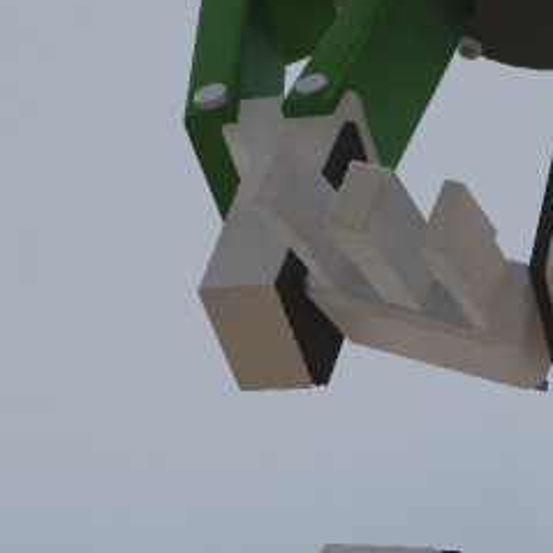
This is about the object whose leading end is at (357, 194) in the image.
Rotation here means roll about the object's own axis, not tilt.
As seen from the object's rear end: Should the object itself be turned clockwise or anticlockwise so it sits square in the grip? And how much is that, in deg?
17° clockwise
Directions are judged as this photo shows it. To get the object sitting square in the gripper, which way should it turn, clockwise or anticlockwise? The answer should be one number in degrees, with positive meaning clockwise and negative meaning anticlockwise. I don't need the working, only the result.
-17
